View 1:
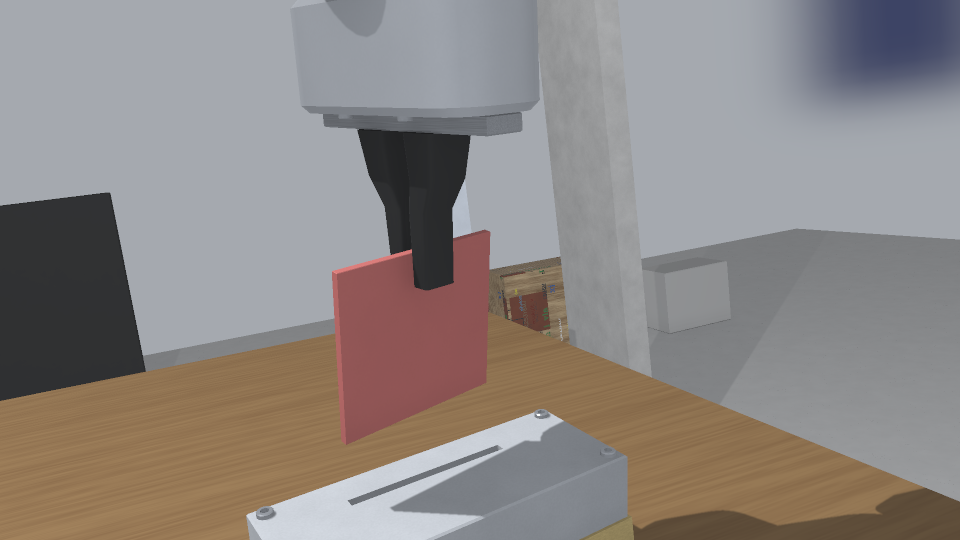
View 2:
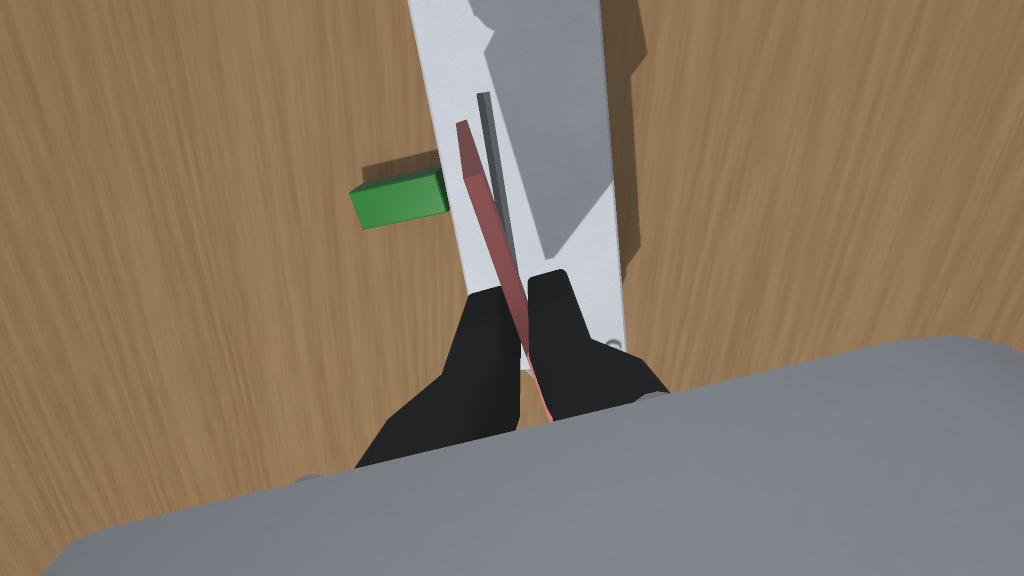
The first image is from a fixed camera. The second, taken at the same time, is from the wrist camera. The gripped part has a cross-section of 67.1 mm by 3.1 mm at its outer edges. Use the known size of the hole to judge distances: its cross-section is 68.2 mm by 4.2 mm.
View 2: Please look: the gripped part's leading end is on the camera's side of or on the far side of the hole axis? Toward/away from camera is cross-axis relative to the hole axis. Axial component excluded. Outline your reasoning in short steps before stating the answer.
View 2: leading end at (500, 235), hole at (500, 199)
View 1: leading end at (418, 410), hole at (429, 473)
Let g be the gap along the axis, d the offset away from view 2's camera, and s the offset to the right in view 2
s ≈ 1.2 mm
In view 2 it looks 10.2 mm out along the axis: 0.28 g + 0.96 d - 0.01 s = 10.2
In view 1 it looks 23.6 mm out along the axis: 0.86 g - 0.1 d - 0.49 s = 23.6
Solving: g = 28.4 mm, d = 2.4 mm
=> Far side
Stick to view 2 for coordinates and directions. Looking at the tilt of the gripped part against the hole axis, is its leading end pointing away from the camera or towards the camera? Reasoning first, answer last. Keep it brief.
Leading end at (500, 235)
50 mm back along its center line: (522, 312)
If it were straight, that would be at (491, 316)
The difference has a component of 7.1 px towards the camera
At about 4.29 px/mm, that's 7.1 / 4.29 = 1.7 mm
Its tail end leans asin(1.7 / 50) = 2° that way, so its leading end points away from the camera
=> Away
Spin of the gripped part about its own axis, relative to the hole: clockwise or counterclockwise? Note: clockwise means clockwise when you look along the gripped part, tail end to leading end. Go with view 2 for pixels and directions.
Counterclockwise
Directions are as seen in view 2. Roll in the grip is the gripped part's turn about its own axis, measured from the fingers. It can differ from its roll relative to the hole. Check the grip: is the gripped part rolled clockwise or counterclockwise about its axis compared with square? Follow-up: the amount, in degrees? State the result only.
0°
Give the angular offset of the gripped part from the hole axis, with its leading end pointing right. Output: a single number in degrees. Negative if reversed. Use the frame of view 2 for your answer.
-7
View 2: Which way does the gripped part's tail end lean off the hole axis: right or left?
Right
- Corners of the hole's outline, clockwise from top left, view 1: (347, 500), (497, 444), (503, 448), (351, 505)
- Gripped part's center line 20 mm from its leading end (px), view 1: (418, 364)
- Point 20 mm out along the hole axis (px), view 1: (425, 427)
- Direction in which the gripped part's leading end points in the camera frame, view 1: [-0.02, 0.93, 0.37]
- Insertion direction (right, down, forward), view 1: [0.05, 0.96, 0.27]
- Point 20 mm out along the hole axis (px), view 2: (498, 218)
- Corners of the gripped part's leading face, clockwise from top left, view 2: (455, 123), (466, 119), (537, 330), (528, 333)
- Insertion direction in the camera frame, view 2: [0.02, -0.42, 0.91]
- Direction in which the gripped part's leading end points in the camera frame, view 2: [-0.11, -0.40, 0.91]
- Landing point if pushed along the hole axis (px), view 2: (503, 207)
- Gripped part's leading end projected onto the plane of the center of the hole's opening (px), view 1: (424, 476)
